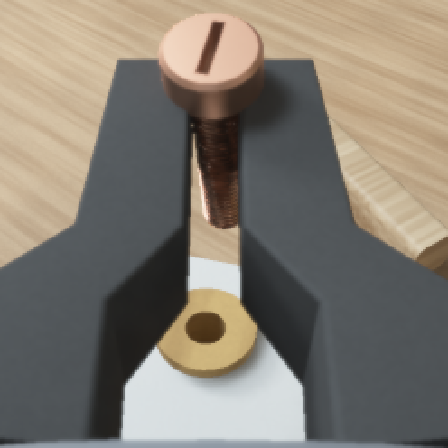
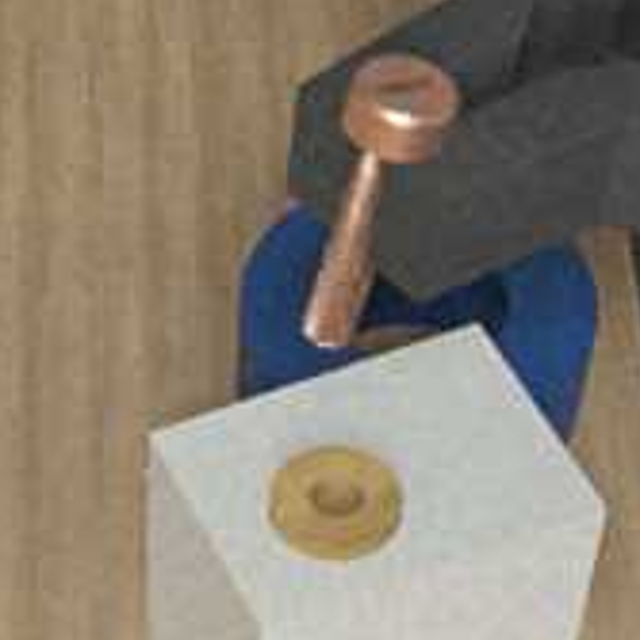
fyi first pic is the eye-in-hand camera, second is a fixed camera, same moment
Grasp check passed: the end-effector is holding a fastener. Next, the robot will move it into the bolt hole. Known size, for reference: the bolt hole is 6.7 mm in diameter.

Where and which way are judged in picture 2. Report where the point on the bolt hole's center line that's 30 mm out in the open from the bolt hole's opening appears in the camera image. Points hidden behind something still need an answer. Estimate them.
(352, 326)

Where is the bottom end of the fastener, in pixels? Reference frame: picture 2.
(327, 331)

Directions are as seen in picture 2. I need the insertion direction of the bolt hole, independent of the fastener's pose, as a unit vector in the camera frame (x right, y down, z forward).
[0.06, 0.54, 0.84]

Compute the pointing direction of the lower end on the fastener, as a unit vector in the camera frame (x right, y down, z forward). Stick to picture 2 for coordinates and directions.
[-0.13, 0.59, 0.80]

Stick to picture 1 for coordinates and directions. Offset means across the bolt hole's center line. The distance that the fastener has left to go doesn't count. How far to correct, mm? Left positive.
2.8 mm

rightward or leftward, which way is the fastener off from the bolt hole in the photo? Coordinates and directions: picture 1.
rightward

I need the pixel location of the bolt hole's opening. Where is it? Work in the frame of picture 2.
(335, 496)

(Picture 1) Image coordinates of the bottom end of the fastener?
(224, 212)

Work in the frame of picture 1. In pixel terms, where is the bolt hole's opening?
(205, 327)

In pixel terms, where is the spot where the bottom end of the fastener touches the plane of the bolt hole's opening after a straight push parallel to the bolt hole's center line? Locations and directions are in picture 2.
(313, 487)

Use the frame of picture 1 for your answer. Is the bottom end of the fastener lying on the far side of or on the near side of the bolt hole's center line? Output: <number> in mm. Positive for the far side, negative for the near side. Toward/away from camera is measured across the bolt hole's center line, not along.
1.2

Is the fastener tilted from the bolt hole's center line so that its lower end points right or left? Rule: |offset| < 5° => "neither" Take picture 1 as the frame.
neither

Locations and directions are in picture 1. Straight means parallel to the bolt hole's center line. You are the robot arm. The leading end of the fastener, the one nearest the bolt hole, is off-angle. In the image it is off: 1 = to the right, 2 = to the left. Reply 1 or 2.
1

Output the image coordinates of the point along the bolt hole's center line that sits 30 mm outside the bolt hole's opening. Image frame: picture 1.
(204, 207)

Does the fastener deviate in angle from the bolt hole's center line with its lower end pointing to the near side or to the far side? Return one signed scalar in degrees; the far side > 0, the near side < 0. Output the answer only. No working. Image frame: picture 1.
11

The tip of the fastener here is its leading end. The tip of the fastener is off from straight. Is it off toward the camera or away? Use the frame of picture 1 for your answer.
away

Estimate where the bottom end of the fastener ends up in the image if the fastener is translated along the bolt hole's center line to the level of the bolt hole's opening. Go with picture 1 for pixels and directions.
(222, 321)

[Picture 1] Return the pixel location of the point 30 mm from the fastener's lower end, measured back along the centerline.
(212, 74)

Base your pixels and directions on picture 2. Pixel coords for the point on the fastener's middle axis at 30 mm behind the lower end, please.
(396, 121)

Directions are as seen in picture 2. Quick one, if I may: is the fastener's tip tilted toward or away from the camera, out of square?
Toward

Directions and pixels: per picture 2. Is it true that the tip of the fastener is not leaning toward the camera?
No

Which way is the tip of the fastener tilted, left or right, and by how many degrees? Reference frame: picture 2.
Left, 10 degrees

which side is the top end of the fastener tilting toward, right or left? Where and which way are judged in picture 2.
right
